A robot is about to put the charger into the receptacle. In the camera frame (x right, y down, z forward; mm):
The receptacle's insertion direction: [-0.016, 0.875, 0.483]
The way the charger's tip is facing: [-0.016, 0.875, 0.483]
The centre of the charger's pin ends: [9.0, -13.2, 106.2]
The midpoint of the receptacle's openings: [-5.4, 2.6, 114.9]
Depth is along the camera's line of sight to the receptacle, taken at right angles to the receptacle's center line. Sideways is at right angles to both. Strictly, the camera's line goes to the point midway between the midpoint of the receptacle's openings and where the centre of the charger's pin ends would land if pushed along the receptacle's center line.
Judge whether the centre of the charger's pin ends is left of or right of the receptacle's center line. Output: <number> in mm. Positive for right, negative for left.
14.0
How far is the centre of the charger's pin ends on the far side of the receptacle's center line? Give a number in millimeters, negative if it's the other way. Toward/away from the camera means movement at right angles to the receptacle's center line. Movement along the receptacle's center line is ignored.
0.4
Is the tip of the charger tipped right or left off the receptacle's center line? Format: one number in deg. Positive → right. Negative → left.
0
